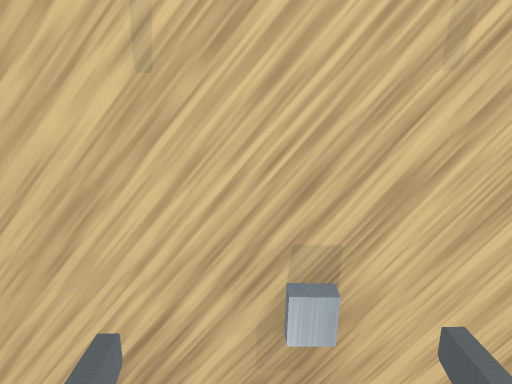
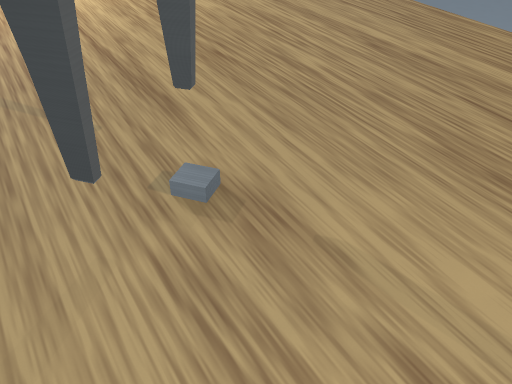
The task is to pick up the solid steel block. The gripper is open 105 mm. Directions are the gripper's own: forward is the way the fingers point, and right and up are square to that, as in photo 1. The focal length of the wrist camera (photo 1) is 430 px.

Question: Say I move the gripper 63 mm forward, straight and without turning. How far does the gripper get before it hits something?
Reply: About 52 mm
